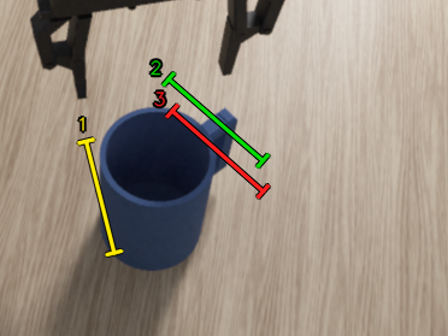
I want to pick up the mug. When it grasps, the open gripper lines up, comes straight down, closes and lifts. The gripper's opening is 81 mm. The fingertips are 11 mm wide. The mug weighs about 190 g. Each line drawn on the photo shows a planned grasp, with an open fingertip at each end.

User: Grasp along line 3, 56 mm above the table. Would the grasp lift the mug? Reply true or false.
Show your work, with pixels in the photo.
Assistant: Open fingertips: (172, 111) and (263, 191)
Way in: clear.
The fingers overlap it by 24 mm from their tips.
Width at the pads: 13 mm
Once gripped, the pads press on it head-on.
Weight: about 190 g
Center of mass: (161, 190), 41 mm horizontally from the middle of where it's gripped
The pads can hold that.
Answer: true
